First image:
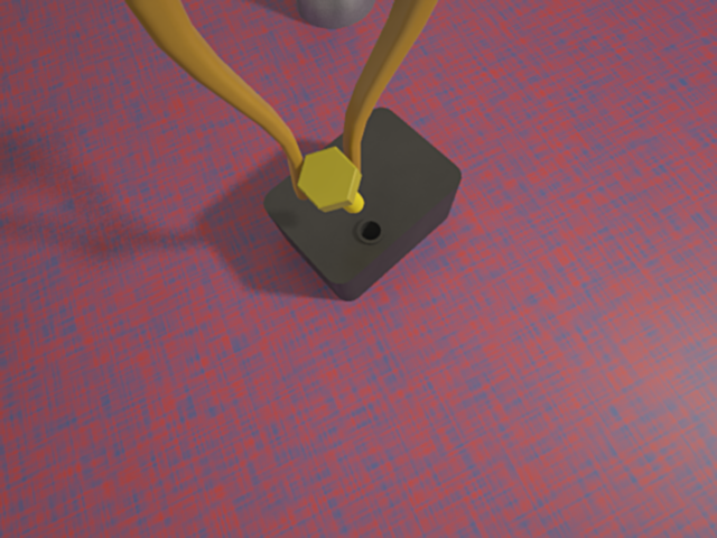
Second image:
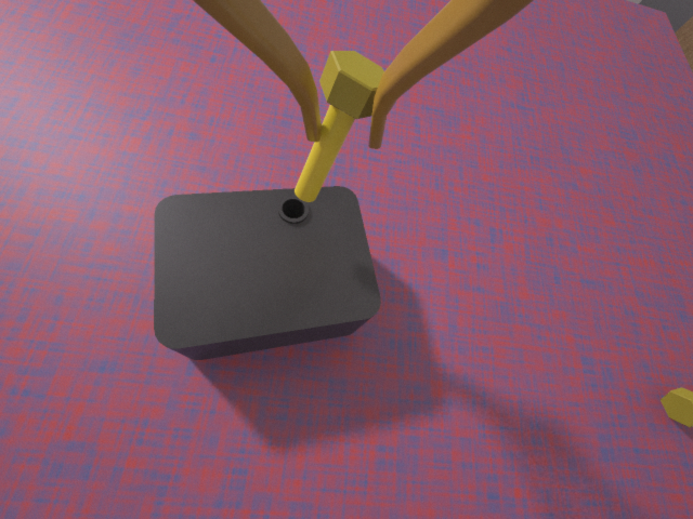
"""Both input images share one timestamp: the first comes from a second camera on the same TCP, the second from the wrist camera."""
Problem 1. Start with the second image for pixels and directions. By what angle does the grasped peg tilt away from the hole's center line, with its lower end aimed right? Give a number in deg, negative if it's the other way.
-12
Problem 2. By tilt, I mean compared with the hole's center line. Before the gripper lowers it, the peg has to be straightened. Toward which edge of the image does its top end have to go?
Left
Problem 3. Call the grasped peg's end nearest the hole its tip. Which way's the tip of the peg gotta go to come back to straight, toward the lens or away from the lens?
Away
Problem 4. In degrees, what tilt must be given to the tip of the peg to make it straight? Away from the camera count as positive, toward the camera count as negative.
+14°
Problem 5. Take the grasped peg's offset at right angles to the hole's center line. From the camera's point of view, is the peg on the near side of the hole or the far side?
The near side.
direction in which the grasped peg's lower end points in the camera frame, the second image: [-0.40, 0.55, 0.74]
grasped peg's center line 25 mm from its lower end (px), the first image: (342, 192)
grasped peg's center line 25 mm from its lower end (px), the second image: (328, 143)
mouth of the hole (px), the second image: (293, 208)
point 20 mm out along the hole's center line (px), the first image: (368, 213)
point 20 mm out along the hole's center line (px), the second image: (296, 183)
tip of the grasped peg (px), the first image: (353, 203)
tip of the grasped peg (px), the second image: (305, 193)
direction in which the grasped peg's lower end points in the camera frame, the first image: [0.14, -0.01, 0.99]
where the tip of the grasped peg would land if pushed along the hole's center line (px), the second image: (301, 221)
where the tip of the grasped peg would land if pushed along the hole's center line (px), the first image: (357, 224)
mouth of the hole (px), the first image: (370, 230)
